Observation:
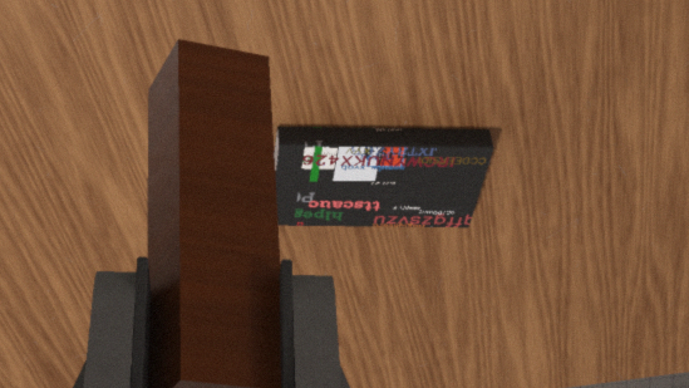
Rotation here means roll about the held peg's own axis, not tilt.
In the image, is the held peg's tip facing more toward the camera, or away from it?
away
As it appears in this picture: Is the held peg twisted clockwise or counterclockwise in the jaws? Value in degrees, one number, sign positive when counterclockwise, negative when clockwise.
-19.8
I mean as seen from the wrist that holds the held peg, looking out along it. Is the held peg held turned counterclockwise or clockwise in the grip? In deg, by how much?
19.8 degrees clockwise
